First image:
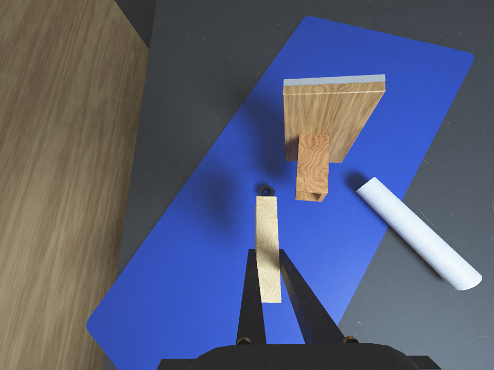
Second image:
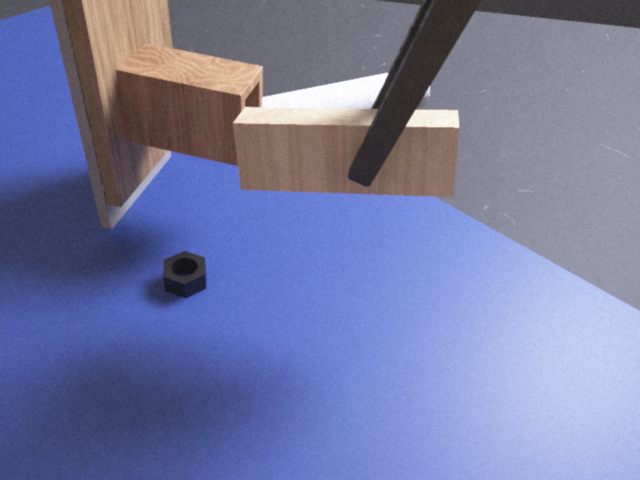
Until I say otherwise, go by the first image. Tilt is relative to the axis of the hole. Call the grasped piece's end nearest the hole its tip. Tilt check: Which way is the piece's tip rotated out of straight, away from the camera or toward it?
The tip is rotated 8° away from the camera.
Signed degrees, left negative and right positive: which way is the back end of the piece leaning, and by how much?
+7°
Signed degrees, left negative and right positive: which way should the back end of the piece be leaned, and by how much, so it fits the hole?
-7°
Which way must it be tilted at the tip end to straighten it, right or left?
right
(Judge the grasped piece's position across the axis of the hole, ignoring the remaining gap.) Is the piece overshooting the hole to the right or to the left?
left
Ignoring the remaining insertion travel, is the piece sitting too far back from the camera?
No.
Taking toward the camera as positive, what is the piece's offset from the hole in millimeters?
12 mm
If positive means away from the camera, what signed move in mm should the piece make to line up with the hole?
+12 mm
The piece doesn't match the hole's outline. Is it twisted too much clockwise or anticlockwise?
clockwise
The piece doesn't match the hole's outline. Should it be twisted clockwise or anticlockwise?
anticlockwise
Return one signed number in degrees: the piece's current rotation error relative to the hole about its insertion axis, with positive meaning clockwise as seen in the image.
11
